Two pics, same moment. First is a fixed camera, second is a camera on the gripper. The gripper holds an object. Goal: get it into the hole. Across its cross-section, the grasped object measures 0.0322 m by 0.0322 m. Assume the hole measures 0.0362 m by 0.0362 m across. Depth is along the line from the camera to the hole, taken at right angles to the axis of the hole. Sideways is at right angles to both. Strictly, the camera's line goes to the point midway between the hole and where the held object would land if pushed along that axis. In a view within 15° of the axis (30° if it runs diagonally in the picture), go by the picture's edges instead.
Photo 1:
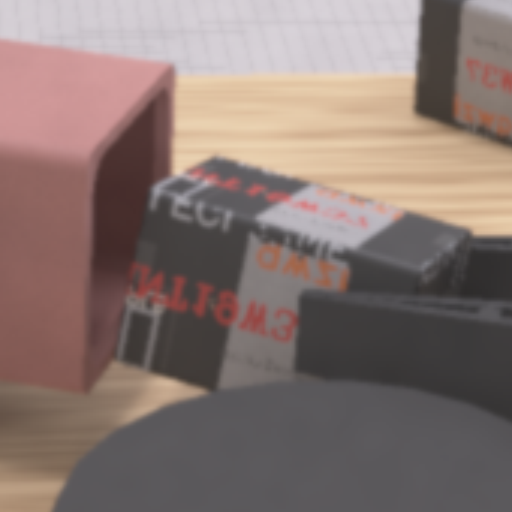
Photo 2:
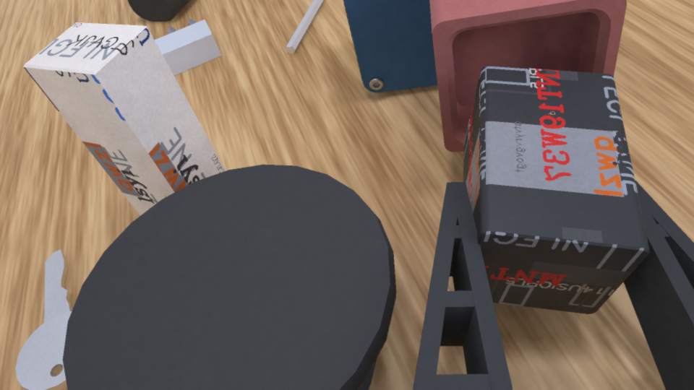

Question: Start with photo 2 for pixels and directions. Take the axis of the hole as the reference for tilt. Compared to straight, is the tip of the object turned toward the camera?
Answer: Yes

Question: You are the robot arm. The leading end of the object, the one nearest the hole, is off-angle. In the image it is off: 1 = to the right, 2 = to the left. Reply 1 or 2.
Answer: 1

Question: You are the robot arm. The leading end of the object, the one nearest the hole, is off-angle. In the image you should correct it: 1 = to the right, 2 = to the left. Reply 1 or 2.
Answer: 2

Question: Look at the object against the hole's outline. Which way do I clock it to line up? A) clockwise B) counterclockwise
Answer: B

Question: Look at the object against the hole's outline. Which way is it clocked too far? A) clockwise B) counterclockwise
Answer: A

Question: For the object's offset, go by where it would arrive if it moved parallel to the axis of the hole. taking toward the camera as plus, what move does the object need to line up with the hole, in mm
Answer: +6 mm
